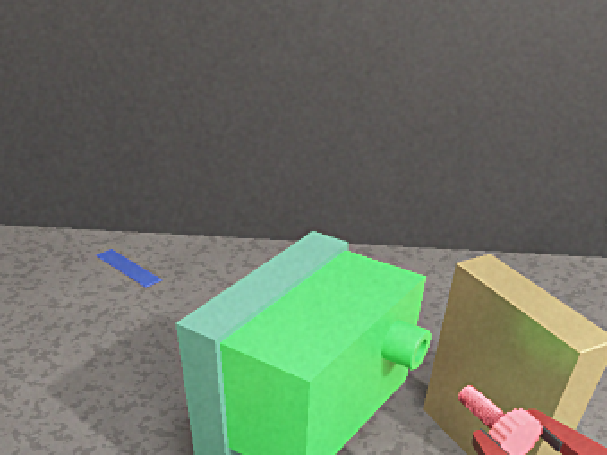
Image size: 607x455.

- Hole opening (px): (421,350)
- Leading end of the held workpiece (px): (465,393)
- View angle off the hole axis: 73 degrees
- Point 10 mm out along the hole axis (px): (443,359)
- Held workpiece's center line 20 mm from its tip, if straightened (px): (513,412)
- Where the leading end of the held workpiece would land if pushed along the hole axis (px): (414,373)
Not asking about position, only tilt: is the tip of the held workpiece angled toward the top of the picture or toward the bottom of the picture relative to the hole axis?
Up
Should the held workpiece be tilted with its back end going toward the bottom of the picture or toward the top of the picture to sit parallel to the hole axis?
Up
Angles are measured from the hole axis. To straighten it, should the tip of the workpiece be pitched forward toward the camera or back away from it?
The tip should be pitched forward toward the camera.
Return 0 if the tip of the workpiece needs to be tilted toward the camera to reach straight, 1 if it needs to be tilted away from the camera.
0
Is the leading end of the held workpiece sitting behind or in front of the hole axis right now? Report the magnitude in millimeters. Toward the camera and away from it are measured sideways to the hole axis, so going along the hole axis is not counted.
Unclear from this view: somewhere between 0.0 mm and 11.0 mm behind. A closer look or another angle would help.
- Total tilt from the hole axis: 29 degrees
